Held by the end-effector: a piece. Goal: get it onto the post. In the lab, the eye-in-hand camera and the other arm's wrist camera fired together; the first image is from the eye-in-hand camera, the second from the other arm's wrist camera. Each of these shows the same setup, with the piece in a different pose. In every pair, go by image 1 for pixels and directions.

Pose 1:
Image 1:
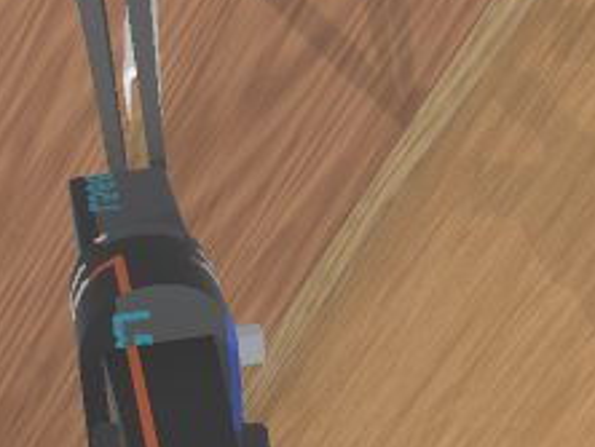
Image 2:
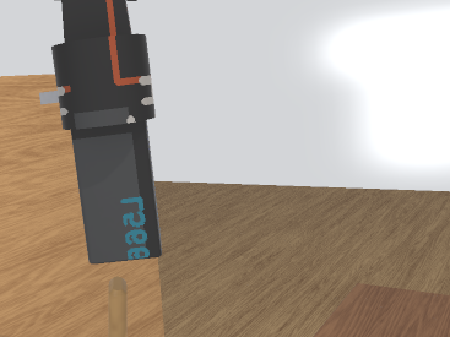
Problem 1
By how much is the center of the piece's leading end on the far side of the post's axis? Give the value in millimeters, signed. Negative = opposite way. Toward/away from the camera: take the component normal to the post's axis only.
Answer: -6

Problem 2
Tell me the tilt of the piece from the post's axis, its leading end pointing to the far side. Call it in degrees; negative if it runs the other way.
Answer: +2

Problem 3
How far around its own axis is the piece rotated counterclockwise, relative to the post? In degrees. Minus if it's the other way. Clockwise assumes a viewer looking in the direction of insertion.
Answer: -3

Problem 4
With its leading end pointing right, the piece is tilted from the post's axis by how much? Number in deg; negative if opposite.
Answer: -7

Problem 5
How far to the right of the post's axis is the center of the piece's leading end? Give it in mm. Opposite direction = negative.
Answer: -3
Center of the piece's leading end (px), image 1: [122, 237]
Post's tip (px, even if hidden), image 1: [143, 248]

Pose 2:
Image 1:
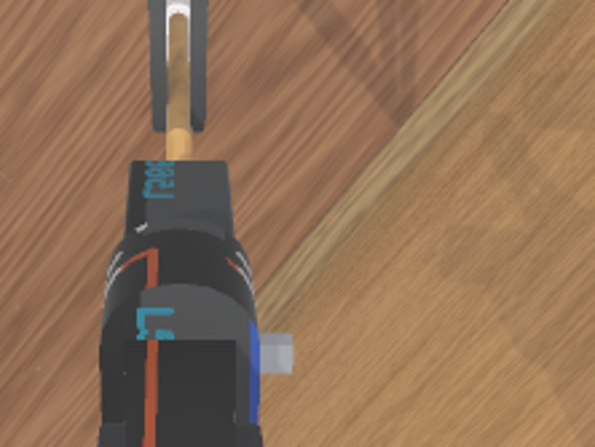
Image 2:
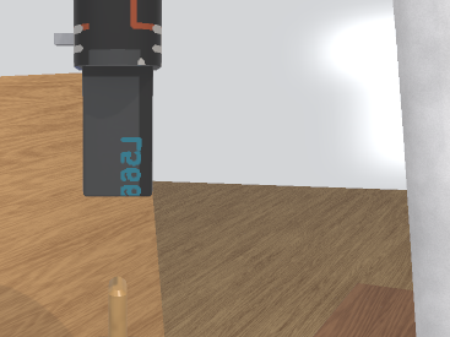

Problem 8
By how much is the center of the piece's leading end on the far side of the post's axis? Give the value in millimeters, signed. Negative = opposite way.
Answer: 0

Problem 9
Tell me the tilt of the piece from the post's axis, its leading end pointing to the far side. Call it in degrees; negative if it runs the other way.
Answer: 0

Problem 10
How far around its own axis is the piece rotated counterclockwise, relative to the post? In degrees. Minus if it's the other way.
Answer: 0

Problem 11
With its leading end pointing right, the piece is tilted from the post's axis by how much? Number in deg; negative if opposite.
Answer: 0

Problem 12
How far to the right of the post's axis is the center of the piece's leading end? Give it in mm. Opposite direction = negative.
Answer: 0
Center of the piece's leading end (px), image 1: [179, 225]
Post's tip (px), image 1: [178, 162]

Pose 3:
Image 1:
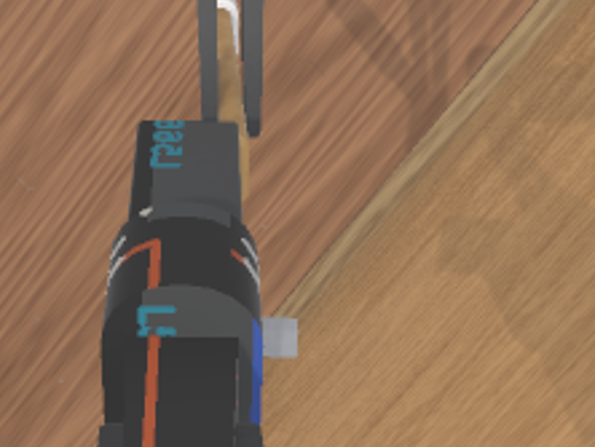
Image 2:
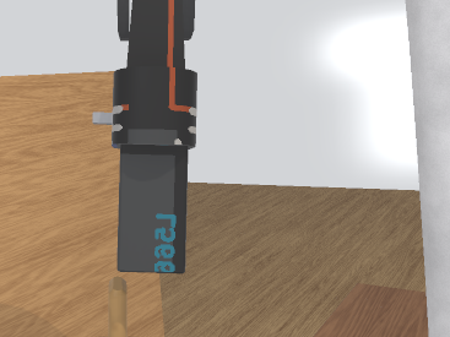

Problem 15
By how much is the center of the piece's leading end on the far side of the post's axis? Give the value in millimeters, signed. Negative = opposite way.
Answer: -1

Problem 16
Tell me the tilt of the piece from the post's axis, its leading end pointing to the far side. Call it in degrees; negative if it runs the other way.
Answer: -8

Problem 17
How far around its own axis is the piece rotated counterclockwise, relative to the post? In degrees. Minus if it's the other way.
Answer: -1

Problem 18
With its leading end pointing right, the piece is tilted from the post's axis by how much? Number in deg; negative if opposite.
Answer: +2

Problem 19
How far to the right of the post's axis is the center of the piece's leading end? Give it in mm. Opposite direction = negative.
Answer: -6
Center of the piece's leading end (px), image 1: [188, 183]
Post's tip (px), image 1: [235, 172]

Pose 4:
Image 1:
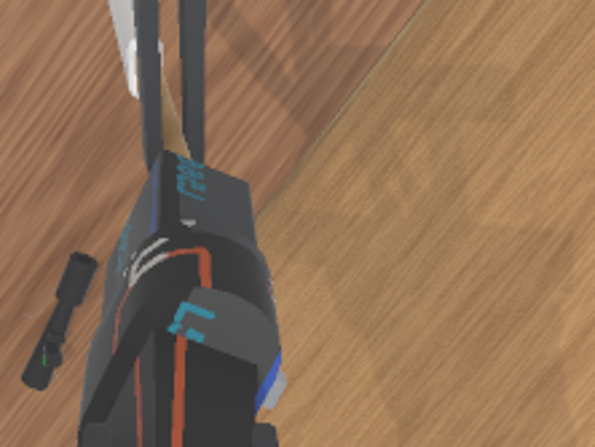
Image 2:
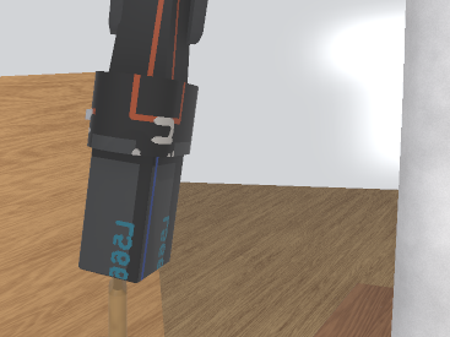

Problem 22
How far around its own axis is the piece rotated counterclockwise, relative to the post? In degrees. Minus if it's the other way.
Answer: -24

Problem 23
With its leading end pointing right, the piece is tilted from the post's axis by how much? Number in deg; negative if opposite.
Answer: +7

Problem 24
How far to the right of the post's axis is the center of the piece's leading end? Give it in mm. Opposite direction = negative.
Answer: -2
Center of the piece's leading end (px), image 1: [177, 225]
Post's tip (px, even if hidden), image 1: [186, 211]
